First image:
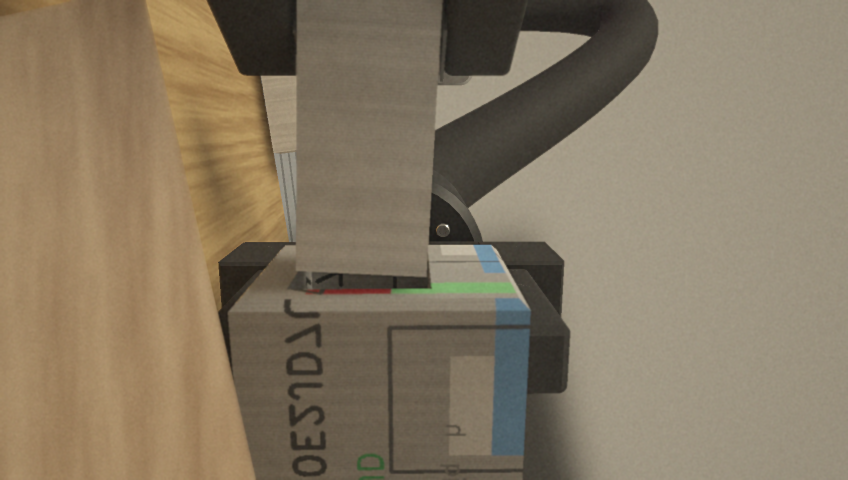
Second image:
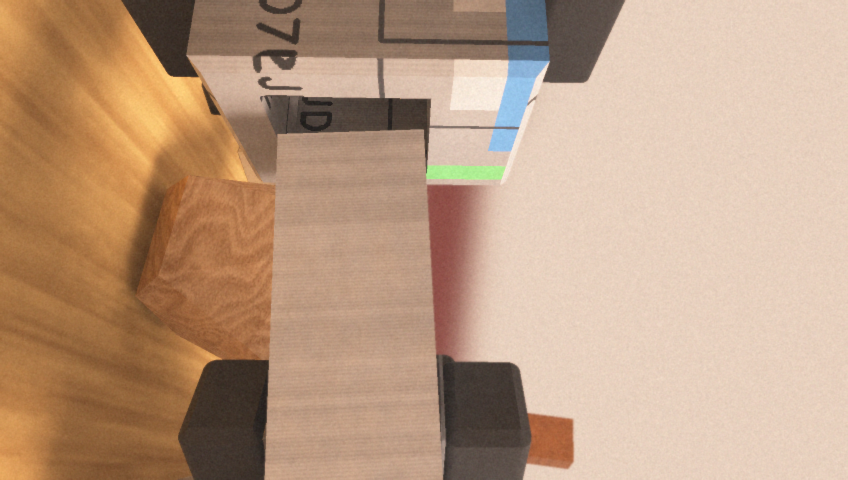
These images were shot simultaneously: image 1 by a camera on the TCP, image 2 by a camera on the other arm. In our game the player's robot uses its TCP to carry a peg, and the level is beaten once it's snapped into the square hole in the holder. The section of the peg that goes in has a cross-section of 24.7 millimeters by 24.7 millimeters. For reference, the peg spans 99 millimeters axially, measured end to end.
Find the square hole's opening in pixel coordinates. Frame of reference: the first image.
(364, 268)

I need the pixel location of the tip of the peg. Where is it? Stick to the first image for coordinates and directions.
(366, 256)

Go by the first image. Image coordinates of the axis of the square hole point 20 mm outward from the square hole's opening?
(362, 176)

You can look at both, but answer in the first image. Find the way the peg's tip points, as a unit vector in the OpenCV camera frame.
[-0.05, 0.97, 0.24]

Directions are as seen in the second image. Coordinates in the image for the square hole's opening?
(353, 139)

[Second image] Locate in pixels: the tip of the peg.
(357, 164)

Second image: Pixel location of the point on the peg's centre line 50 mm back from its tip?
(360, 442)

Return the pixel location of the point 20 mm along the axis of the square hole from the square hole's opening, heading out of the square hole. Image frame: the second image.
(348, 240)

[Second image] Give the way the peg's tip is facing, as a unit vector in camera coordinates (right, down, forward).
[-0.05, -0.94, 0.33]

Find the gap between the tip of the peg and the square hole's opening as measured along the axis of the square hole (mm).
4 mm

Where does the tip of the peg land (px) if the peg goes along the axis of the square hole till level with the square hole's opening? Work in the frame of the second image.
(358, 147)

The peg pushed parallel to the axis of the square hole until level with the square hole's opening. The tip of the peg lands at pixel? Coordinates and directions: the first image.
(366, 272)

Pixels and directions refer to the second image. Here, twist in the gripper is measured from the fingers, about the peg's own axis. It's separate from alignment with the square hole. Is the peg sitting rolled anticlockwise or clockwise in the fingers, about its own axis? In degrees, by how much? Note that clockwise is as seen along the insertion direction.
0.0°

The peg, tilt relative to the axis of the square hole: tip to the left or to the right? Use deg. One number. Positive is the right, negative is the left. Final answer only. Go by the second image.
-3.0

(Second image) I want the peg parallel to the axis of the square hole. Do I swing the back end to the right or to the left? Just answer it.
left

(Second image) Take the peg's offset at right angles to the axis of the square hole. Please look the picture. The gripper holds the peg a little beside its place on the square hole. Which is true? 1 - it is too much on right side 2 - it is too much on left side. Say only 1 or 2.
1

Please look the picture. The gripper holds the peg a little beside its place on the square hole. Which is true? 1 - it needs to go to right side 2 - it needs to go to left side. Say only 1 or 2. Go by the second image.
2

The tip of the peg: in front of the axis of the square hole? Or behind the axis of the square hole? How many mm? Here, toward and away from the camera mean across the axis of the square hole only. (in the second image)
behind, 3 mm

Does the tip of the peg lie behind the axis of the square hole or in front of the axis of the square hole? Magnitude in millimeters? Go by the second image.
behind, 3 mm

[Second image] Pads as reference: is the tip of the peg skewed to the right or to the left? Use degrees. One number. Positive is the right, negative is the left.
-3.1

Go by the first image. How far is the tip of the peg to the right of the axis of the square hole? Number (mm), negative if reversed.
0
